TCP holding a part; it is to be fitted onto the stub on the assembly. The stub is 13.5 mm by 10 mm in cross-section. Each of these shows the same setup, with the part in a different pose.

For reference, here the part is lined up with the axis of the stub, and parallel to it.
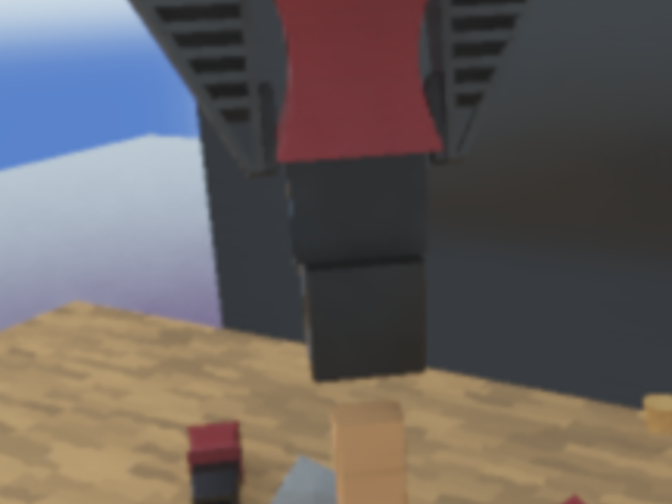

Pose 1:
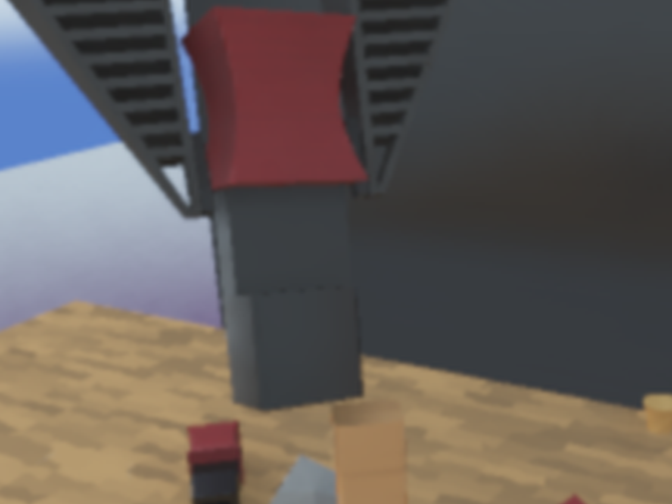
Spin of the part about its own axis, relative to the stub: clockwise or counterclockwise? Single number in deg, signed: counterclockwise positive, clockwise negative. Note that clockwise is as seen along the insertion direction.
21
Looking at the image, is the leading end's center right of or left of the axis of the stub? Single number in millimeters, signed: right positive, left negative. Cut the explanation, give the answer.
-13.2
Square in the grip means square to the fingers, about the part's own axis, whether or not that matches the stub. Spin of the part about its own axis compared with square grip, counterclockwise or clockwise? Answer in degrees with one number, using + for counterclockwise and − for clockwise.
12
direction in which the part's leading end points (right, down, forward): [0.08, 0.99, 0.13]

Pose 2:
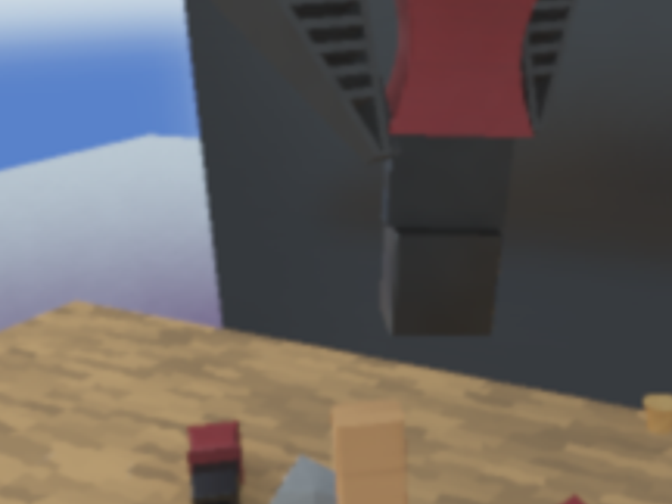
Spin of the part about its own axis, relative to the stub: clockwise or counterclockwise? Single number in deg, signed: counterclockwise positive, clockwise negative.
-1
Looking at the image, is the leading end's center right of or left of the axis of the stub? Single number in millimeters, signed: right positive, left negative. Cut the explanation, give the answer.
13.9
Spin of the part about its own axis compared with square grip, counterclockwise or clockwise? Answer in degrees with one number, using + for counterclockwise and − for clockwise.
-26
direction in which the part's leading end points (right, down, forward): [-0.04, 0.90, 0.43]

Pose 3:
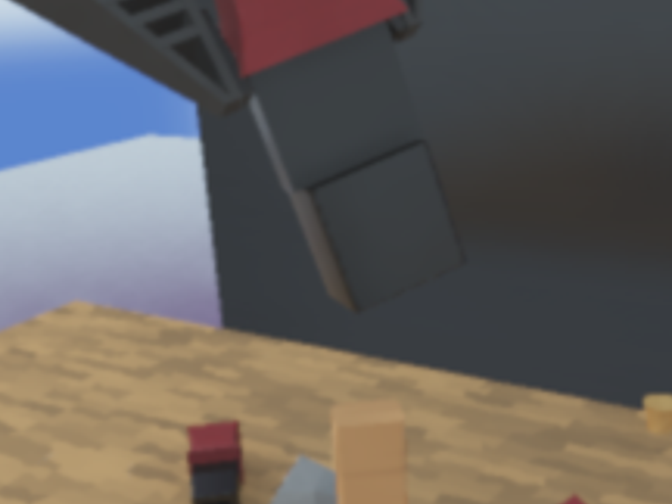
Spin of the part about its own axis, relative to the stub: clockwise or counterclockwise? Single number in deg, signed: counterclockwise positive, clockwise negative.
12
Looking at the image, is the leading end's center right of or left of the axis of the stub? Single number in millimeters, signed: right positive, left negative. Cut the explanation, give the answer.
6.2
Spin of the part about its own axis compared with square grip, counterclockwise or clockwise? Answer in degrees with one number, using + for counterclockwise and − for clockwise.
-14
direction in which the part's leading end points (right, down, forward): [0.35, 0.87, 0.36]
